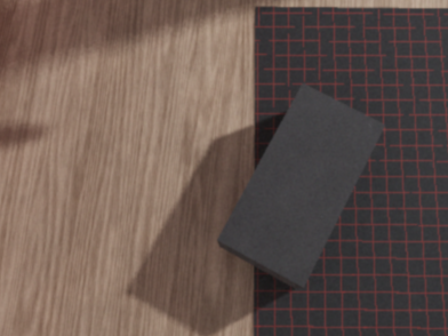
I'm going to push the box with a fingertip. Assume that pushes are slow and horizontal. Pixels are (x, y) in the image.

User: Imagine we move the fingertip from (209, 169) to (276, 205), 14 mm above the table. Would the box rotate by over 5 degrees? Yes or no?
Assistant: Yes
